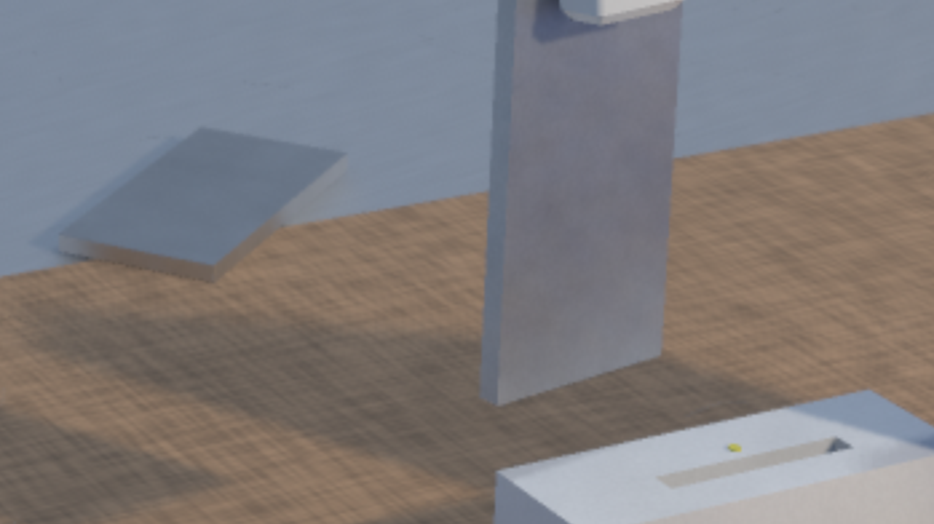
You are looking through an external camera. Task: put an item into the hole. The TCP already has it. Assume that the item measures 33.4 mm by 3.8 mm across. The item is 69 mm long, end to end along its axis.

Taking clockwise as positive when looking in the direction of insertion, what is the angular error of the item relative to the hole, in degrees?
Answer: -9°
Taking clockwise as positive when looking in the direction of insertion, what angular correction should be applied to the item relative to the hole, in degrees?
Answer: 9°
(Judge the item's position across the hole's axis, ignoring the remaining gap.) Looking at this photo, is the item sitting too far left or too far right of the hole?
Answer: It's sitting too far left.
